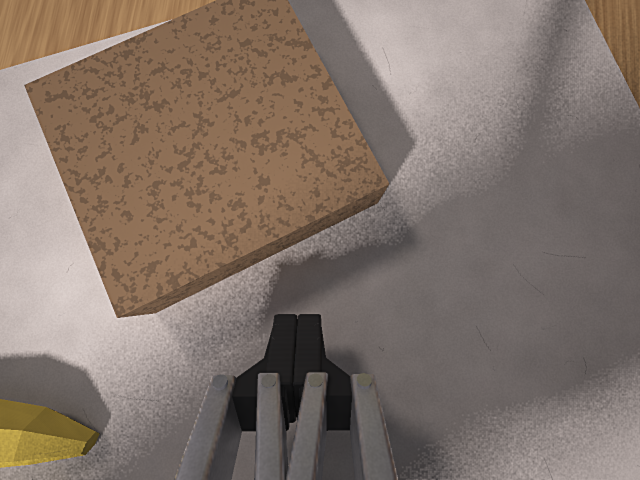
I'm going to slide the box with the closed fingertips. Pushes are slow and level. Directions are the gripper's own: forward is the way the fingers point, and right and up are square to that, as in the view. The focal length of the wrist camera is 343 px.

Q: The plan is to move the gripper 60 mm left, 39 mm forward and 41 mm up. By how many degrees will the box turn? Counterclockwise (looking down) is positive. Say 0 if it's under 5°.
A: -31

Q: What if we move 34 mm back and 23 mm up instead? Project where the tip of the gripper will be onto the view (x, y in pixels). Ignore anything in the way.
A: [288, 373]
